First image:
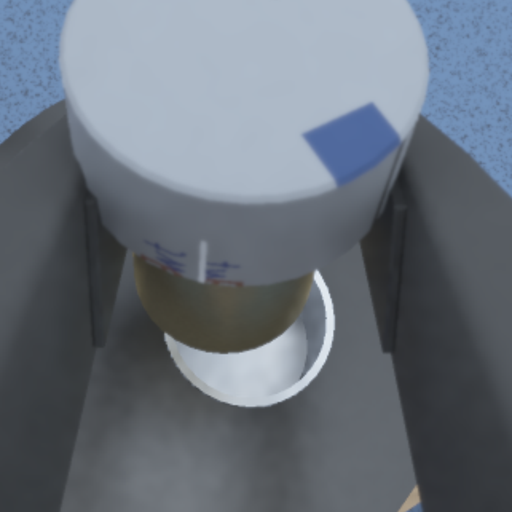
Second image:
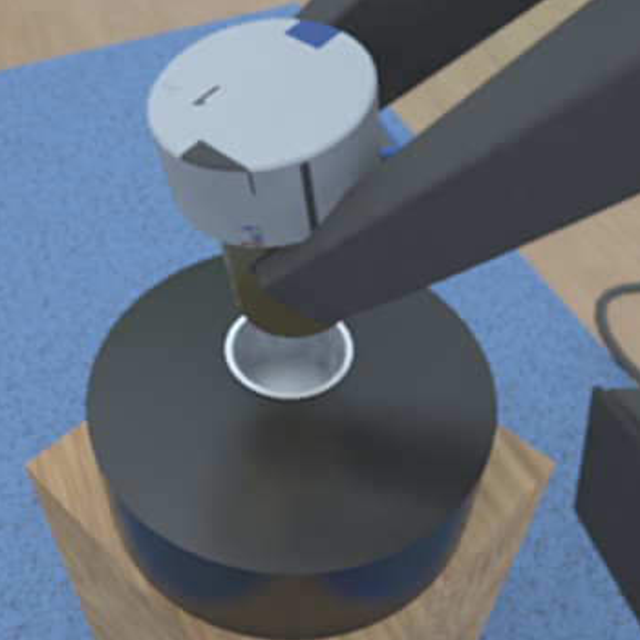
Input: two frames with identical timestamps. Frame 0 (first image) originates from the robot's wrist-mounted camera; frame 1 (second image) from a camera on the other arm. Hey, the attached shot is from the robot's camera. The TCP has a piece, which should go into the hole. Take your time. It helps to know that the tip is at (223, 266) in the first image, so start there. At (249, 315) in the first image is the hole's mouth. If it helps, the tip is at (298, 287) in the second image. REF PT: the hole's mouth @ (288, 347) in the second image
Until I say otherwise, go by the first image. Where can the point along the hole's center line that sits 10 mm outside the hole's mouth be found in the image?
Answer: (256, 299)
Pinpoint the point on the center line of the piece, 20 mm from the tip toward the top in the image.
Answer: (230, 192)
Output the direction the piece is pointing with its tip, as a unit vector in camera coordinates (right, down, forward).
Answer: [-0.04, 0.63, 0.78]
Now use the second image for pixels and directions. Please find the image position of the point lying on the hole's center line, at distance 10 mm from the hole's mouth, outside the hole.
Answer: (289, 317)
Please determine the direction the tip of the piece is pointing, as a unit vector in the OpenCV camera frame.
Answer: [0.16, 0.58, 0.80]
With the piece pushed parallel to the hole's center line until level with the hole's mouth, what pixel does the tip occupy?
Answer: (296, 369)
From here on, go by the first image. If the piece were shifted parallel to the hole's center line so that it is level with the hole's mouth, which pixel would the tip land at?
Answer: (210, 313)
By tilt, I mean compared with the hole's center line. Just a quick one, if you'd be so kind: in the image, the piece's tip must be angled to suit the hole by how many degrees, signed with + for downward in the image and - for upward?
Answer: -9°
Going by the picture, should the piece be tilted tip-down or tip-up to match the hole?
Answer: tip-up
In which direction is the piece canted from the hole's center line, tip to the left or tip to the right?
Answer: Right
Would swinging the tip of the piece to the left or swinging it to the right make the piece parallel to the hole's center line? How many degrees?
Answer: Left, 2 degrees
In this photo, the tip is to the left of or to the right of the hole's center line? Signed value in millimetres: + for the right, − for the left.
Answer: -6
